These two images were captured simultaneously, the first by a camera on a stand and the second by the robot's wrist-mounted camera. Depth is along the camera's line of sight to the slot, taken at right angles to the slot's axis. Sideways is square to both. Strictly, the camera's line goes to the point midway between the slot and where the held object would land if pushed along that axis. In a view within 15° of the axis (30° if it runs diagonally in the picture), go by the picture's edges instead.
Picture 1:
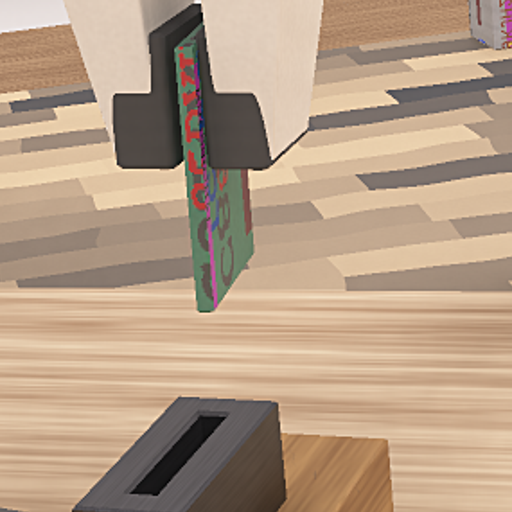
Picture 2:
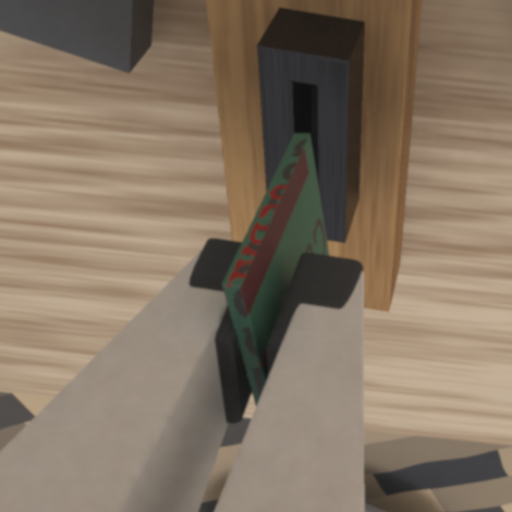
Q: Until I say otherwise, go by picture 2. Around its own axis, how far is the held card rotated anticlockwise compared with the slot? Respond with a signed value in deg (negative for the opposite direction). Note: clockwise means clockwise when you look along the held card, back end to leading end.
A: 8
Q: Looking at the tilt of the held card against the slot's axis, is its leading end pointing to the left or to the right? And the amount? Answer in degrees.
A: right, 1 degree
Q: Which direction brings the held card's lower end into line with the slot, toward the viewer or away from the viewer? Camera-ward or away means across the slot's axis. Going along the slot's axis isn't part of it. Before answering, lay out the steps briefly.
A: Picture 2: leading end at (315, 207), slot at (304, 155)
Picture 1: leading end at (226, 282), slot at (178, 451)
Let g be the gap along the axis, d the offset away from picture 2's camera, and s the offset to the right in picture 2
s ≈ 4.3 mm
In picture 2 it looks 6.2 mm out along the axis: 0.6 g + 0.8 d - 0.02 s = 6.2
In picture 1 it looks 19.8 mm out along the axis: 0.93 g - 0.29 d - 0.25 s = 19.8
Solving: g = 20.2 mm, d = -7.3 mm
Answer: away
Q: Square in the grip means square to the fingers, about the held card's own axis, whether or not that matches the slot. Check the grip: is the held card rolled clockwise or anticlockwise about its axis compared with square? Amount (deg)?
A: anticlockwise, 8 degrees
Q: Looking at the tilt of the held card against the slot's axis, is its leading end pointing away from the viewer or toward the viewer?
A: away
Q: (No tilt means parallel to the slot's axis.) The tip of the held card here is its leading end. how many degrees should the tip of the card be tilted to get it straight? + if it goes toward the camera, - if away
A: +2°
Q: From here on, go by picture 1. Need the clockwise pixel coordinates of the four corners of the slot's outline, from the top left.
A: (200, 411), (226, 413), (155, 493), (127, 492)
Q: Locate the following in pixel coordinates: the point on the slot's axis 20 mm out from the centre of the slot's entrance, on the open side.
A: (162, 298)
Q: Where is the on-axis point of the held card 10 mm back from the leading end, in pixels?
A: (220, 203)
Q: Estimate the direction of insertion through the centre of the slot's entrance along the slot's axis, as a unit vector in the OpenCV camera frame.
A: [0.12, 0.95, 0.28]
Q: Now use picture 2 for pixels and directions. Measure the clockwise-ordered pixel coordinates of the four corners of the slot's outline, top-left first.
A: (291, 83), (314, 87), (316, 217), (295, 214)
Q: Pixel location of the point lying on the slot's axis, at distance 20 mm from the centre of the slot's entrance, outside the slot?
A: (273, 229)
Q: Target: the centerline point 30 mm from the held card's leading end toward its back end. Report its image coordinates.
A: (257, 354)
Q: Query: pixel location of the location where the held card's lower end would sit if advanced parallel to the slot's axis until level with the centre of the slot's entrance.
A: (343, 131)
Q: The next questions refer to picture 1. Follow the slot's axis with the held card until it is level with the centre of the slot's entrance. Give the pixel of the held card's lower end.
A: (241, 436)
